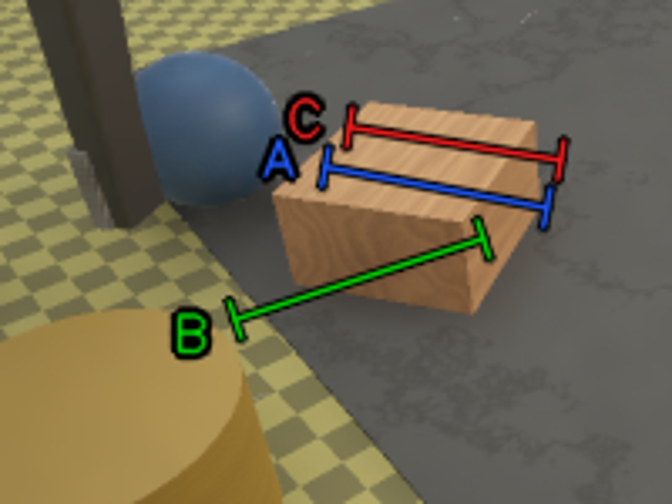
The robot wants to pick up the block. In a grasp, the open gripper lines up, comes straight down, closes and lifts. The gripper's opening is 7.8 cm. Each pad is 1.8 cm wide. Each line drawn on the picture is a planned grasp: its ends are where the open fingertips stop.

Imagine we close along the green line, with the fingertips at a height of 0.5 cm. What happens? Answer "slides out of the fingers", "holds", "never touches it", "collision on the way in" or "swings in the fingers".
collision on the way in
